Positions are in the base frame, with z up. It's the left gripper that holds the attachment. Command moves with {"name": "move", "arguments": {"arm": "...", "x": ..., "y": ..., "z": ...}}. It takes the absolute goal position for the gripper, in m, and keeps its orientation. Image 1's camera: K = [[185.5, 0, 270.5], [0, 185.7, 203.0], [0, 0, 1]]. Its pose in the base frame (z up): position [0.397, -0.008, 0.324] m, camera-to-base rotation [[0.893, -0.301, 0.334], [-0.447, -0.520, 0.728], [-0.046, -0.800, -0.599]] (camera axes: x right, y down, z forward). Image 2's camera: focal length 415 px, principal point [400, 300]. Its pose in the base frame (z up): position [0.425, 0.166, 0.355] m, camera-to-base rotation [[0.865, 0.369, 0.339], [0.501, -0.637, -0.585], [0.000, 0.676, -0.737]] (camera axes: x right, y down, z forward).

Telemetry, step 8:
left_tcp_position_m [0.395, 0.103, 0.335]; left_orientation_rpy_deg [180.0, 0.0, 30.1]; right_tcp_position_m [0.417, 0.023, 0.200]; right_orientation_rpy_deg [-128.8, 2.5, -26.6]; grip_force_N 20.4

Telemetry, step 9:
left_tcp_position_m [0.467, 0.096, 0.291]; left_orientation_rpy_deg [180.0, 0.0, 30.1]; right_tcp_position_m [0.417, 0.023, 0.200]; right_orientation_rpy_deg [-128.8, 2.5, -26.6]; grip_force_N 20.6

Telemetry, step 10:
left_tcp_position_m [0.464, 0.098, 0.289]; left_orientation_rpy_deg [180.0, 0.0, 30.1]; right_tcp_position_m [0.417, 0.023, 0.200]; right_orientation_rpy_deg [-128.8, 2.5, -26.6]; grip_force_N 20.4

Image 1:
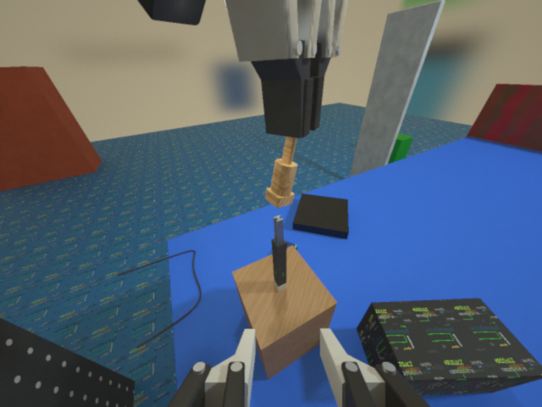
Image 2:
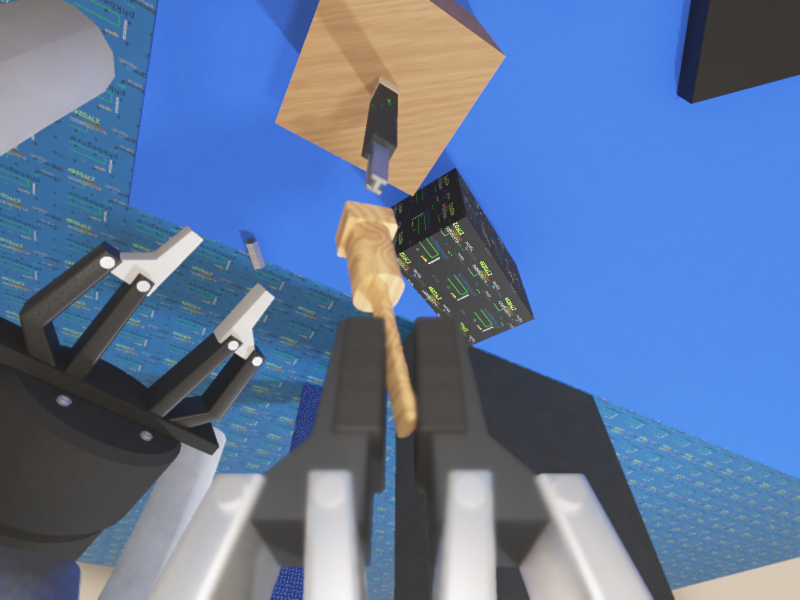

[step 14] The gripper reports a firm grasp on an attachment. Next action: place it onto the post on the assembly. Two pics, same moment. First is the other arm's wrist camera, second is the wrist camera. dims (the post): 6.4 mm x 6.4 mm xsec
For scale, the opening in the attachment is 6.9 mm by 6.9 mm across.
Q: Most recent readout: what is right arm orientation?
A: [-128.8, 2.5, -26.6]

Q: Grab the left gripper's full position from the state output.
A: [0.464, 0.098, 0.289]

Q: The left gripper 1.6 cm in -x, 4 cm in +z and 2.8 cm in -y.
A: {"name": "move", "arguments": {"arm": "left", "x": 0.448, "y": 0.070, "z": 0.329}}

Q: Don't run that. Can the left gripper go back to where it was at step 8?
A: {"name": "move", "arguments": {"arm": "left", "x": 0.395, "y": 0.103, "z": 0.335}}
